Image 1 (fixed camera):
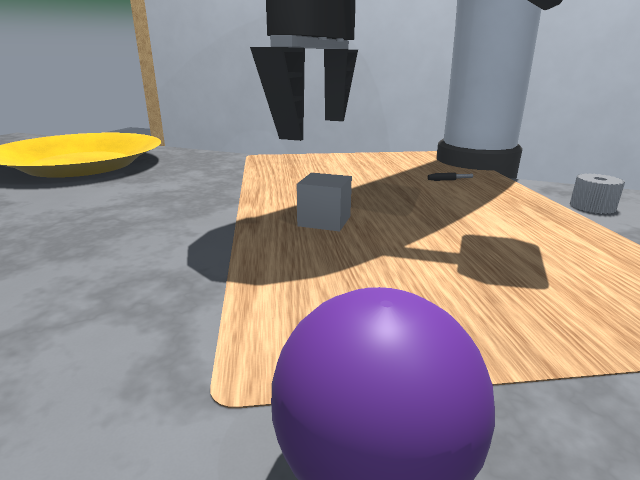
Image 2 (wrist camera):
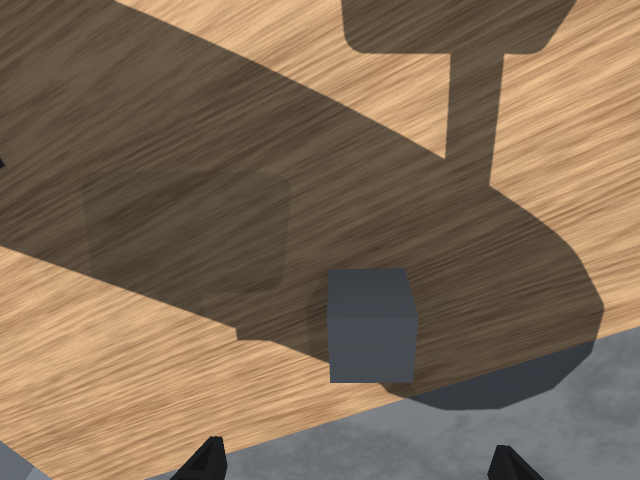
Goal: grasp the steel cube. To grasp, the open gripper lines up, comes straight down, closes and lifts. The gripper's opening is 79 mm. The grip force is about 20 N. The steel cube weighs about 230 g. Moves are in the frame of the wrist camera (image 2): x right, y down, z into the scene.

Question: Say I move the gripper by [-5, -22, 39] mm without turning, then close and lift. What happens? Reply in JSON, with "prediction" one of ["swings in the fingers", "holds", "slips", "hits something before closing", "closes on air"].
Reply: {"prediction": "holds"}
